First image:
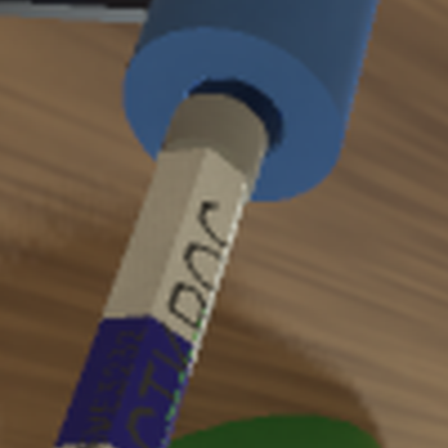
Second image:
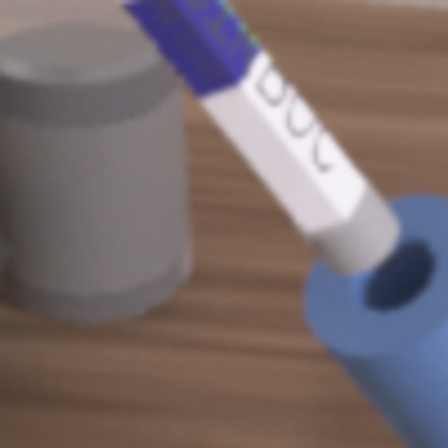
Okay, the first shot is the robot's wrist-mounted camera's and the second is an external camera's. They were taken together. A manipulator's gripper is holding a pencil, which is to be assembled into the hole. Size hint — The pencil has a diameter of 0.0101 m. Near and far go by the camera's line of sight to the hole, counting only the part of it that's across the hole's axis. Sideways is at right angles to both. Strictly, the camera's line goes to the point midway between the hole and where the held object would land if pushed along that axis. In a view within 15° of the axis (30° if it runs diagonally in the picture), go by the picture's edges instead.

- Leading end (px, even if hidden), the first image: (221, 126)
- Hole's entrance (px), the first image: (232, 119)
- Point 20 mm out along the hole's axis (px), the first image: (191, 253)
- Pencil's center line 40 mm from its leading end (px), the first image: (125, 408)
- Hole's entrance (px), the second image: (393, 274)
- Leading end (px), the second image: (364, 246)
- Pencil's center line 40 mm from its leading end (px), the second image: (186, 19)
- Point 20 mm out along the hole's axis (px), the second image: (316, 171)
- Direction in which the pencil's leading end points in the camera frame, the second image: [0.37, 0.52, 0.77]
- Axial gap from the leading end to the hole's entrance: 4.1 mm
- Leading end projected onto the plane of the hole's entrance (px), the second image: (379, 266)
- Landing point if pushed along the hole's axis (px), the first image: (229, 100)

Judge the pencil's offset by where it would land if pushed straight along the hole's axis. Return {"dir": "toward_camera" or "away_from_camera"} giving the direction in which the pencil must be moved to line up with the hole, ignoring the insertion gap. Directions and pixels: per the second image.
{"dir": "toward_camera"}

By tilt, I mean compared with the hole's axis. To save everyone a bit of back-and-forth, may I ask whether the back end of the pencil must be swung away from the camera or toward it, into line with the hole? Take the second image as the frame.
Toward

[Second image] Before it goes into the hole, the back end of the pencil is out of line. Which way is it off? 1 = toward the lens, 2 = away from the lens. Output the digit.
2

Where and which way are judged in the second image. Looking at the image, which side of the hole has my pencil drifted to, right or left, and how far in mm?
Left, 0.8 mm

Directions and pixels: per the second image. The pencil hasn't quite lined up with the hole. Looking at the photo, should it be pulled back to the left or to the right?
It should be pulled back to the right.

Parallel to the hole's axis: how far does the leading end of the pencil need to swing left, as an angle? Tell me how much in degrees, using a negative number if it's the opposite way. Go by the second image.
1
